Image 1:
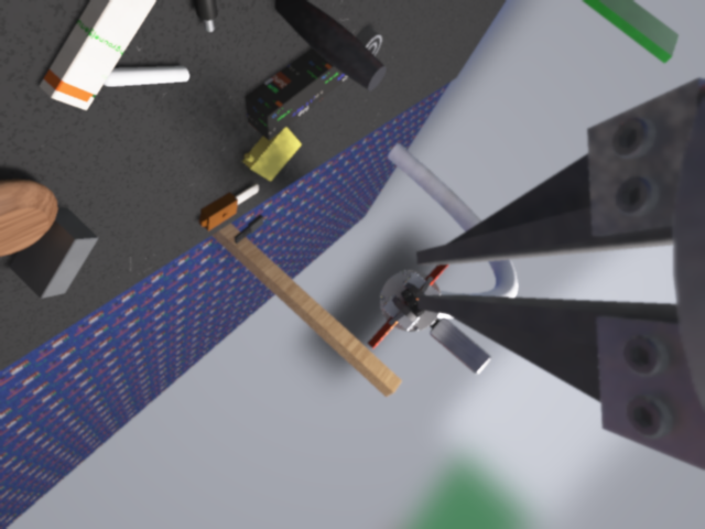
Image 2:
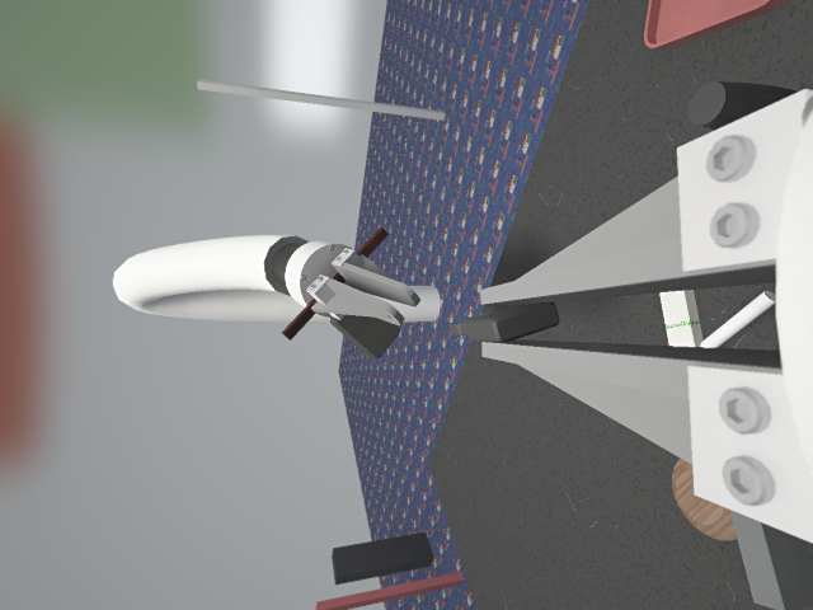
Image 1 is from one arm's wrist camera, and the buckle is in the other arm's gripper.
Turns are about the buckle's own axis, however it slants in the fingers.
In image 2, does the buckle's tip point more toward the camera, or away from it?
away
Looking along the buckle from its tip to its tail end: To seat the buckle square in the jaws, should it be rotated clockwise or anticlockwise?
anticlockwise
